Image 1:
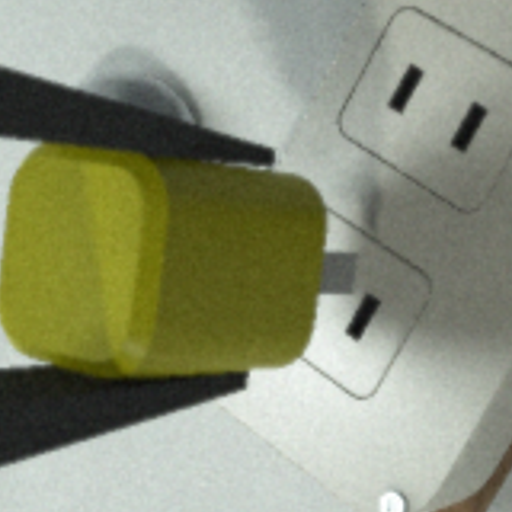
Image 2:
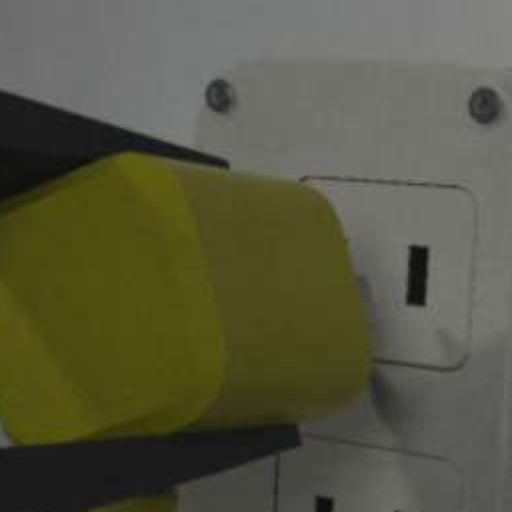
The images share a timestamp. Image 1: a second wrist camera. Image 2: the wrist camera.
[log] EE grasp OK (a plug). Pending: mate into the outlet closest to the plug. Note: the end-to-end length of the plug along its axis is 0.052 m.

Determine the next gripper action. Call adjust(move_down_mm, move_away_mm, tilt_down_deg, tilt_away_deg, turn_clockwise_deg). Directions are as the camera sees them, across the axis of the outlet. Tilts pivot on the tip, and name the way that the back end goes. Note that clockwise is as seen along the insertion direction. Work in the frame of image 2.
adjust(-5.3, -1.1, 3, 8, 23)
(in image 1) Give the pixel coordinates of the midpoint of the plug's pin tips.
(319, 267)
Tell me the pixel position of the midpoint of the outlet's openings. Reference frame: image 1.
(332, 296)
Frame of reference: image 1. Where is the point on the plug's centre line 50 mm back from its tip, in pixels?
(76, 257)
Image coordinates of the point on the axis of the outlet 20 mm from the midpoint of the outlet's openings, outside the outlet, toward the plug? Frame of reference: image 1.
(270, 296)
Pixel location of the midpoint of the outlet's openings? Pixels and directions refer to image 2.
(376, 271)
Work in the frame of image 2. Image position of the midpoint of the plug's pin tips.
(326, 316)
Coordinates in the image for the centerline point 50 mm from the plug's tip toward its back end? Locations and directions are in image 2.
(87, 311)
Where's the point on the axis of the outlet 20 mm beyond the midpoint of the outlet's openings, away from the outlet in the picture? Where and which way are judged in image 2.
(283, 276)
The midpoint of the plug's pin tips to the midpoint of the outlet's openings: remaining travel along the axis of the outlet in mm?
10.3 mm
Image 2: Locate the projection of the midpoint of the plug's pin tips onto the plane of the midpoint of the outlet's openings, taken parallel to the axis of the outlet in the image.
(372, 312)
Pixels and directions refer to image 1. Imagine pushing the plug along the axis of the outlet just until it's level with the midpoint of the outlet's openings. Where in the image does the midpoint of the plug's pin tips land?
(350, 269)
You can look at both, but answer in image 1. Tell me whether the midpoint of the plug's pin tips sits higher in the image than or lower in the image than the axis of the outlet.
Higher
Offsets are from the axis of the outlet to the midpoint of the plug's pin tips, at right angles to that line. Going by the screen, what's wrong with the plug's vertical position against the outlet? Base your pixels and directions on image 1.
It's high
